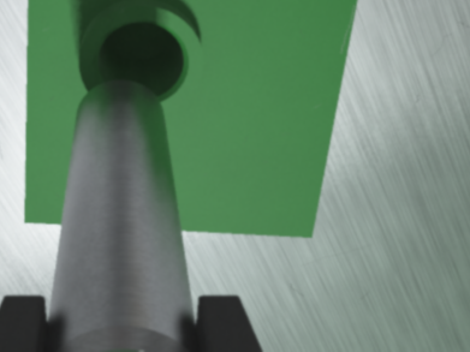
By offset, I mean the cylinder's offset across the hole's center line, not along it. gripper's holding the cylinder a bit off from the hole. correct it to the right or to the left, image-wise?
to the right
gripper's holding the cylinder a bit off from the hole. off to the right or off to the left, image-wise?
to the left
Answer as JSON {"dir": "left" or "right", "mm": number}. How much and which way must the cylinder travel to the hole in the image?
{"dir": "right", "mm": 7.1}
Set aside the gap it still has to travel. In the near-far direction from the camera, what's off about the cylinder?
It's too far from the camera.
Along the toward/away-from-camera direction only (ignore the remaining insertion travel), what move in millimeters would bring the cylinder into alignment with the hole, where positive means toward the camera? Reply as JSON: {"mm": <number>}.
{"mm": 13.2}
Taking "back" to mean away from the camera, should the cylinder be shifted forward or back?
forward
